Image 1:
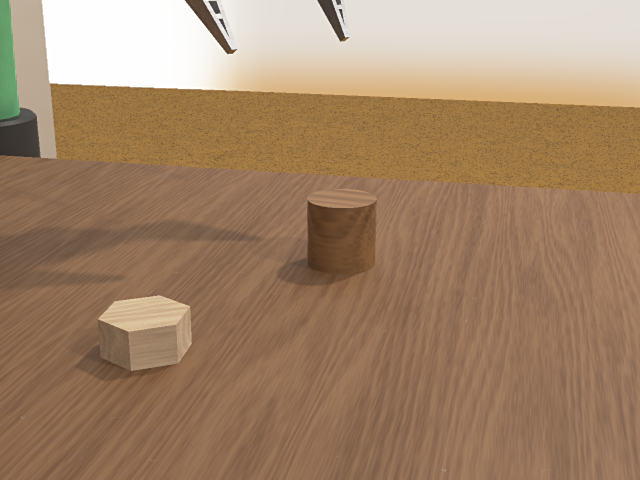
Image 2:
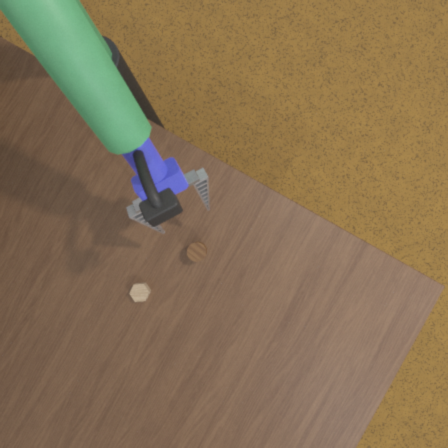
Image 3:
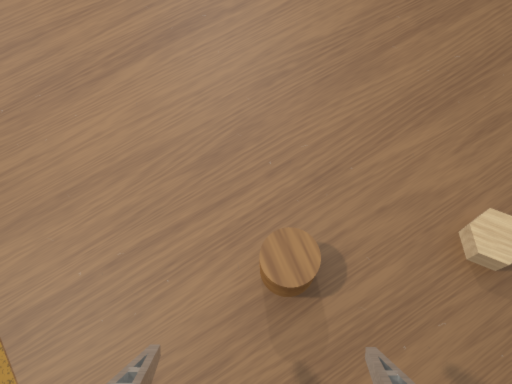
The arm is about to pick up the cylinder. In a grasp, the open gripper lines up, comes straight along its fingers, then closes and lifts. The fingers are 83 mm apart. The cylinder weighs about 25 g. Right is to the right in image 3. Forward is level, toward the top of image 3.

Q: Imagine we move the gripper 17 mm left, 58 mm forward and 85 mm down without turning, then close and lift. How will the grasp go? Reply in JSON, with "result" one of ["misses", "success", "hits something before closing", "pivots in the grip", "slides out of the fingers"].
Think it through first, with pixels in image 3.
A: Open fingertips: [171, 260] and [300, 261]
Their height above the table: 28 mm
Way in: a finger hits the cylinder at [307, 273].
Answer: {"result": "hits something before closing"}

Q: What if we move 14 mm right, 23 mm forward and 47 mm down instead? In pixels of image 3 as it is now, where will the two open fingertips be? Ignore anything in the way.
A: [209, 307] and [367, 309]
